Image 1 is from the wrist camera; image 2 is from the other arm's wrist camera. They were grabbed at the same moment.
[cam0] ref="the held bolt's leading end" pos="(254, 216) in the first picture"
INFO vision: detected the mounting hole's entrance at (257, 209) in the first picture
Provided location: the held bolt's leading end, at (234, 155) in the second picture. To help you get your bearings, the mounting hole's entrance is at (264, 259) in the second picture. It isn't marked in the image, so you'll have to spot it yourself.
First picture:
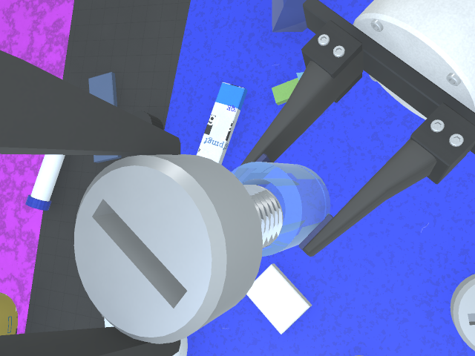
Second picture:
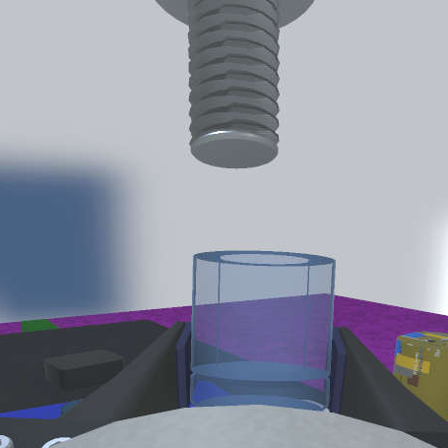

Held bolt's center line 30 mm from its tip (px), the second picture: (233, 13)
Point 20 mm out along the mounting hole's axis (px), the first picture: (230, 213)

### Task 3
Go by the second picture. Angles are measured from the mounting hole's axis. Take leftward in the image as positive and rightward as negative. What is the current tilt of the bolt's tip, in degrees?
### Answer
-2°

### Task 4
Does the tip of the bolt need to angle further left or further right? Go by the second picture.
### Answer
Further left
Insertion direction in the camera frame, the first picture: [0.46, 0.00, 0.89]

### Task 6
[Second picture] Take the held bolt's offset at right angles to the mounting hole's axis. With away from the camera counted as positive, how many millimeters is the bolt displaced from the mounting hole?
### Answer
-5.3 mm

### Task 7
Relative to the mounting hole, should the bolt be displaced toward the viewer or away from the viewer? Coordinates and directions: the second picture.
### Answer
Away from the viewer
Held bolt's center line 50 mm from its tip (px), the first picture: (151, 247)

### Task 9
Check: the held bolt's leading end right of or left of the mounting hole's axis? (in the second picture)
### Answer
Left

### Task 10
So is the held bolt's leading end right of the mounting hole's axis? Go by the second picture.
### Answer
No
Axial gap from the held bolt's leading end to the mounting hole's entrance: 21.9 mm
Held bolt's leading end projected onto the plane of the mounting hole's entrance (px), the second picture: (231, 255)
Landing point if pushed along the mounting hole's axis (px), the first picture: (281, 211)

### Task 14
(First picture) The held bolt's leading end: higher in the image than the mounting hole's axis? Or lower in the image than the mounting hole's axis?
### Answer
Lower

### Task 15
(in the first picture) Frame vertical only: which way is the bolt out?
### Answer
Toward the bottom
